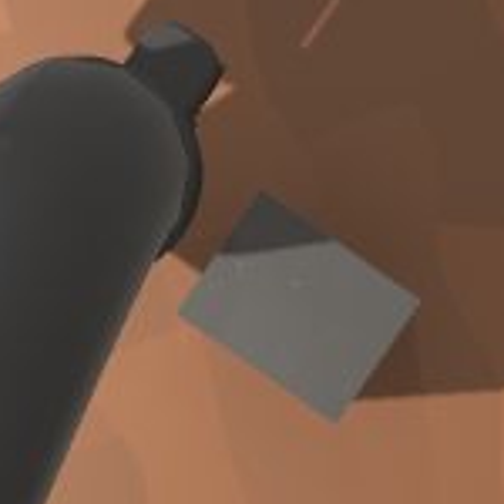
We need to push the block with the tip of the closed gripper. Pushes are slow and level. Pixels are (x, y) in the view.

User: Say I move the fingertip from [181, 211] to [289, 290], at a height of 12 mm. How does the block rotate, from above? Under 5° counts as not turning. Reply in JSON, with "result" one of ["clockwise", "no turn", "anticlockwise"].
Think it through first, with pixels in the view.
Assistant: In the view, it goes mostly right.
The center of mass is at [297, 301].
The push's line passes through the center of mass.
Pushing right, through the center of mass, slides it with almost no turn.
Answer: {"result": "no turn"}
